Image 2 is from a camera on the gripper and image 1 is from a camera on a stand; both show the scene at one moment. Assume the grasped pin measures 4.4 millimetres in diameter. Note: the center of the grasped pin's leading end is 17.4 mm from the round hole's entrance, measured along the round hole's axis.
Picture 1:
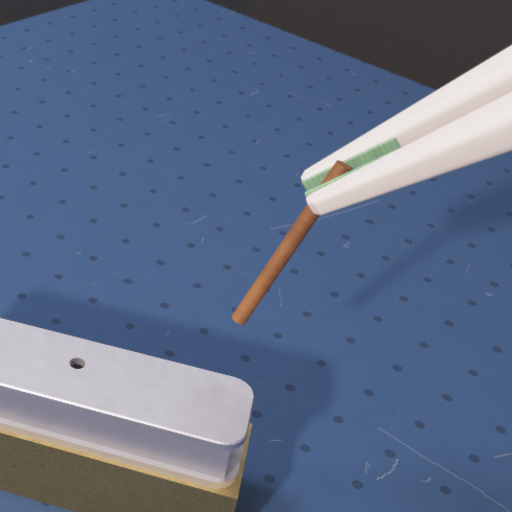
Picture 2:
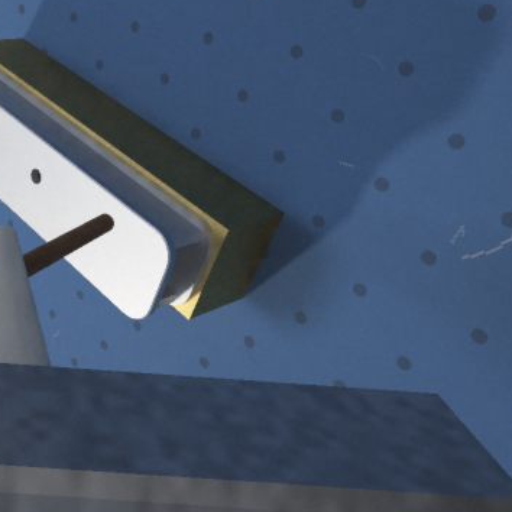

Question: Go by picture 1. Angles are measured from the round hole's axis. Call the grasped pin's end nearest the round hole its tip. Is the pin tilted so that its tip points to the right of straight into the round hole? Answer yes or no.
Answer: no
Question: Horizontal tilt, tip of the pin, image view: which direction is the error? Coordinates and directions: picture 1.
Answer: Left
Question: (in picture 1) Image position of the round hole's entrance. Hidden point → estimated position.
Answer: (77, 363)
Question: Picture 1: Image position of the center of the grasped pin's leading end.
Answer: (238, 319)
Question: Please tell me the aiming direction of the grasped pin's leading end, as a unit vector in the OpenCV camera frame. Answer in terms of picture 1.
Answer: [-0.42, 0.79, 0.45]
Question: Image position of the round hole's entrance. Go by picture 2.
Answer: (35, 176)
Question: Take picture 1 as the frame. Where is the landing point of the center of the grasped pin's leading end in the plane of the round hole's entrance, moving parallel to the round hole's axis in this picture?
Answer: (229, 364)
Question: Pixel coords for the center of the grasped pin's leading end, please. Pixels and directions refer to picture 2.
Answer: (105, 222)
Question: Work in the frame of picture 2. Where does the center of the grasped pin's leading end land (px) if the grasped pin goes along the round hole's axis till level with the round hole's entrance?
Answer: (155, 209)
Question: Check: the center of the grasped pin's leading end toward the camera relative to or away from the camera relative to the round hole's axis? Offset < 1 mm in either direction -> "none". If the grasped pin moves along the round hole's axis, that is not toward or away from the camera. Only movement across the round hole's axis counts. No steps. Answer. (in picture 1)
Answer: away
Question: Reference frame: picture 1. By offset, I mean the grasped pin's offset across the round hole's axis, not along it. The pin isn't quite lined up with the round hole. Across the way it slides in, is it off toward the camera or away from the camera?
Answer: away
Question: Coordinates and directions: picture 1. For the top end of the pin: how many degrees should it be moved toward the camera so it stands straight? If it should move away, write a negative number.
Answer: +8°
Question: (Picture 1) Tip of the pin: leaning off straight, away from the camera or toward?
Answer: Toward
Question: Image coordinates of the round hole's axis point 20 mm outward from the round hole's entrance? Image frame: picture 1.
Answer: (82, 311)
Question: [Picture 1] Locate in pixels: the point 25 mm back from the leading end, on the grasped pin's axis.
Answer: (283, 253)
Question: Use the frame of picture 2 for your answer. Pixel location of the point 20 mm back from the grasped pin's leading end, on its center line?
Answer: (68, 242)
